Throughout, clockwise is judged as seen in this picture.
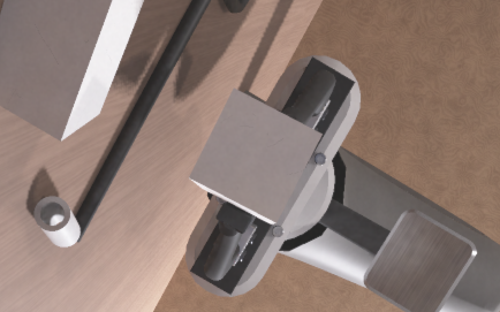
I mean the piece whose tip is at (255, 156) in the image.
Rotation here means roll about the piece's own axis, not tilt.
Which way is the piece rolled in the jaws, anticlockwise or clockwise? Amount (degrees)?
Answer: Anticlockwise, 3 degrees
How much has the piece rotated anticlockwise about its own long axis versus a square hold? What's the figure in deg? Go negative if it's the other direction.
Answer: 3
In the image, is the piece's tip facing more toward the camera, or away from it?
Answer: Toward
